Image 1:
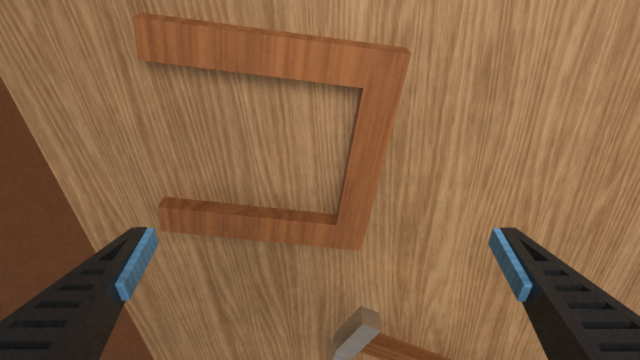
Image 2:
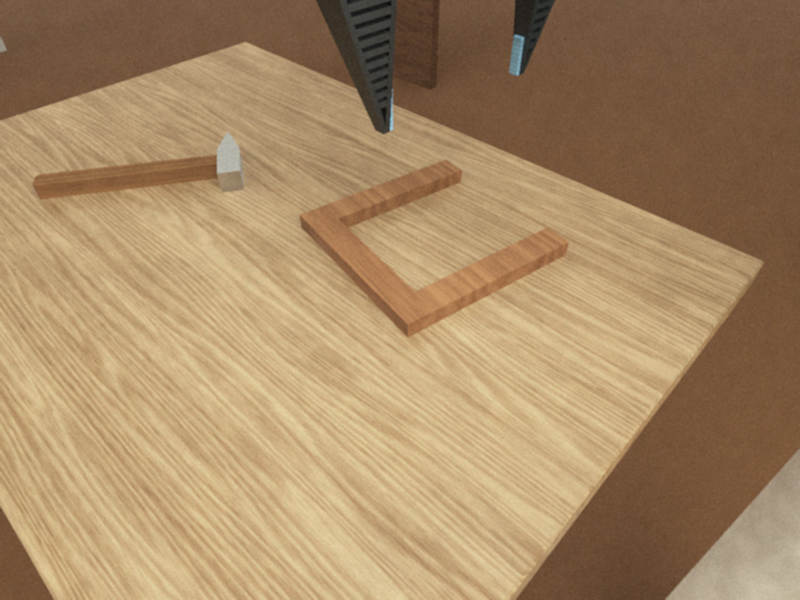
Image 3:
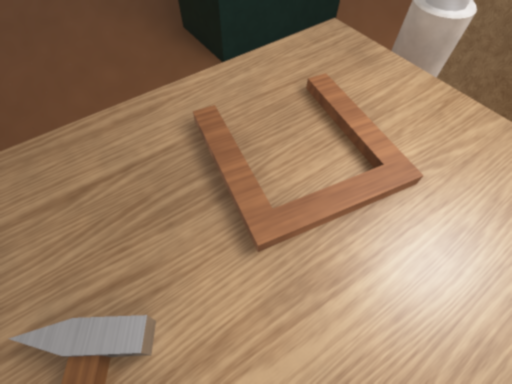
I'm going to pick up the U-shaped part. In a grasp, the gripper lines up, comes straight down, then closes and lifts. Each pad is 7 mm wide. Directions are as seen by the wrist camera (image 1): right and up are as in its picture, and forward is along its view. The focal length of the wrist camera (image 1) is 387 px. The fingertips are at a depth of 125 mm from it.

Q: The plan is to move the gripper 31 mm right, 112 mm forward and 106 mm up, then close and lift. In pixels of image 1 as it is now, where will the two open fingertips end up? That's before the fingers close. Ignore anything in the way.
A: (284, 35) and (459, 34)

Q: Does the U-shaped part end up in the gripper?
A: No

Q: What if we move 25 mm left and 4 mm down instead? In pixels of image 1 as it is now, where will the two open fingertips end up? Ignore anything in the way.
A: (79, 246) and (411, 246)

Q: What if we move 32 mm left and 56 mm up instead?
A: (56, 63) and (388, 62)
